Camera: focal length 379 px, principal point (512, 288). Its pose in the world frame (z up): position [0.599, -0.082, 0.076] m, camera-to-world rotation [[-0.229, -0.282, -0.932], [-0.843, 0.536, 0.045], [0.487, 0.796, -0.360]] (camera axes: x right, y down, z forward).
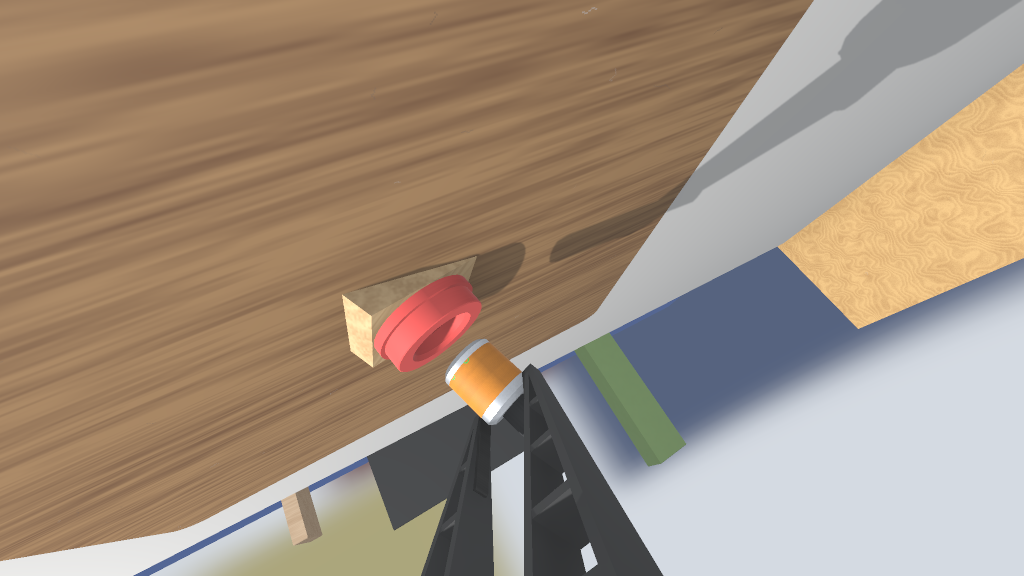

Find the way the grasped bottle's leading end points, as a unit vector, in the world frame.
[0.10, 0.30, -0.95]
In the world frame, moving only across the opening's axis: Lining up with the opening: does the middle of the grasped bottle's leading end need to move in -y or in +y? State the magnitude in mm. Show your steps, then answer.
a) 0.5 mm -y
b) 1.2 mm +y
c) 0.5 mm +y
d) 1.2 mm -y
Move right ≈ -1.2 mm, along [-0.19, -0.96, -0.22]
Move away from the camera ≈ 0.1 mm, along [-0.97, 0.22, -0.09]
y: -1.2 × -0.96 + 0.1 × 0.22 = 1.2 mm
=> b
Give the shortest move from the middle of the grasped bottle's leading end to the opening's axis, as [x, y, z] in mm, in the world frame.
[0.1, 1.1, 0.2]
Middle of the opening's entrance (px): (442, 337)
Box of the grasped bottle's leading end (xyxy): [445, 339, 480, 375]
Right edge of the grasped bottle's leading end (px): (480, 340)
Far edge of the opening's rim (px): (447, 343)
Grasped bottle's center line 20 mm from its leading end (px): (497, 390)
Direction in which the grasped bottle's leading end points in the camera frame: [-0.74, -0.63, 0.26]
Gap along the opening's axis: 12.7 mm
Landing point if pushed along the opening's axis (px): (444, 335)
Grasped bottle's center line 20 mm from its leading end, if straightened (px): (494, 393)
